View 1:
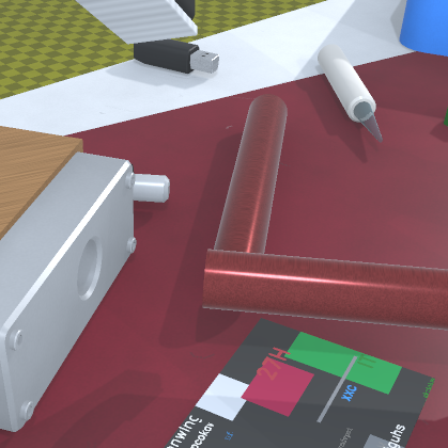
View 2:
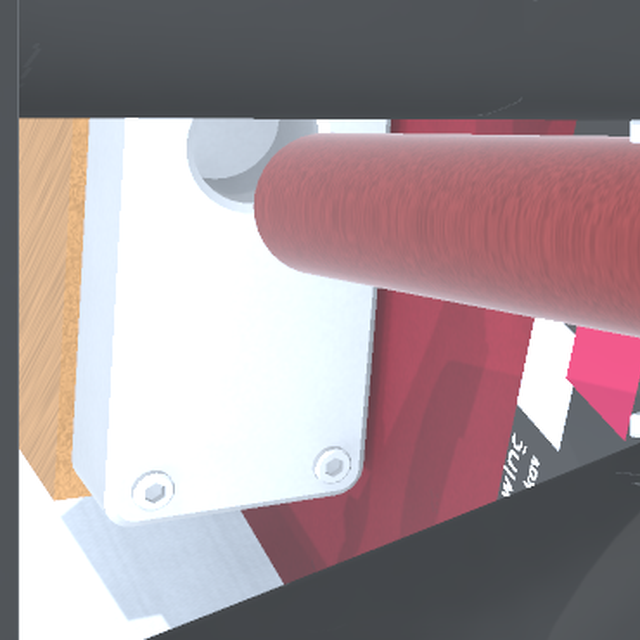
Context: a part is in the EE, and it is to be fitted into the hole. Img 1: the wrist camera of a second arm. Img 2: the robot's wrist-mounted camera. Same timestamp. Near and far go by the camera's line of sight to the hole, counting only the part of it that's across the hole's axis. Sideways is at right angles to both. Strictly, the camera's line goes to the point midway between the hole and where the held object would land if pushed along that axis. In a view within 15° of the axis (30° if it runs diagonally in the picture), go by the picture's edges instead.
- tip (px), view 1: (205, 278)
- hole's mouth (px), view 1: (90, 268)
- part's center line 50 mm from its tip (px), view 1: (388, 294)
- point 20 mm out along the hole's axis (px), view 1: (155, 281)
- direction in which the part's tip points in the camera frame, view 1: [-0.99, -0.09, 0.09]
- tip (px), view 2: (325, 204)
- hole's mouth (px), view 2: (260, 144)
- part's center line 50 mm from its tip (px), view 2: (542, 225)
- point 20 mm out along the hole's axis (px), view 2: (316, 175)
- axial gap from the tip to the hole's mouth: 34.6 mm
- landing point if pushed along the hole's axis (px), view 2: (225, 144)
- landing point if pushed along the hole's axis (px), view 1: (89, 255)
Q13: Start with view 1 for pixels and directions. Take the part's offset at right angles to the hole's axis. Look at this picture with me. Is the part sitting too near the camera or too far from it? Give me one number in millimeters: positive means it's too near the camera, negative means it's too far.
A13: +2.8 mm
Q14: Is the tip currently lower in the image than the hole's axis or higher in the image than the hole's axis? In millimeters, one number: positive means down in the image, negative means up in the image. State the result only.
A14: -3.6
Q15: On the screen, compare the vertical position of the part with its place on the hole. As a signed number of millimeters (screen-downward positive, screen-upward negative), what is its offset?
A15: -3.6 mm
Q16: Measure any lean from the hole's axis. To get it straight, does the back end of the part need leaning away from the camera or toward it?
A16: Toward the camera
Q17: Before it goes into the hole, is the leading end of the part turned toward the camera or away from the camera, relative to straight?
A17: toward
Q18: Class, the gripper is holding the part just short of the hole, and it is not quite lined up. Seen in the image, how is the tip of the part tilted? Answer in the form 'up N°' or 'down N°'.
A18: down 6°
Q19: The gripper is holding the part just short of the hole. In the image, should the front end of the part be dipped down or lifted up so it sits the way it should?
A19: up
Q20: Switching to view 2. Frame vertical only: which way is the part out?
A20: Toward the bottom
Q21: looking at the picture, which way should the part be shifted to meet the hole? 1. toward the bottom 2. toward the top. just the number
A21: 2
